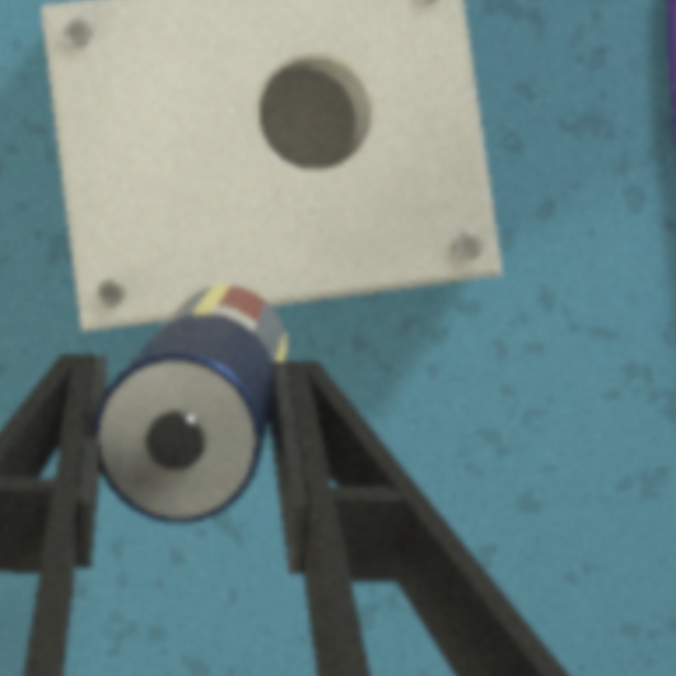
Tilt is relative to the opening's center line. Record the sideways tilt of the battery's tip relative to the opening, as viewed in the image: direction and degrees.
Right, 7.6°

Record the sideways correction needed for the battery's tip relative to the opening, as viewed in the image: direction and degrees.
Left, 7.6°

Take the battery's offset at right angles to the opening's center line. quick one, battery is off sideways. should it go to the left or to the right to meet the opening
to the right

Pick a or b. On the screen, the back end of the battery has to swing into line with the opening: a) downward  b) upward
b

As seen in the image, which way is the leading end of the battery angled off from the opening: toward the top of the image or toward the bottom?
top

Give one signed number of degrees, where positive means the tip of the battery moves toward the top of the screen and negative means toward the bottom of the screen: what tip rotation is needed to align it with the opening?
-3.2

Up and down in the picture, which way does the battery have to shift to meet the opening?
Up
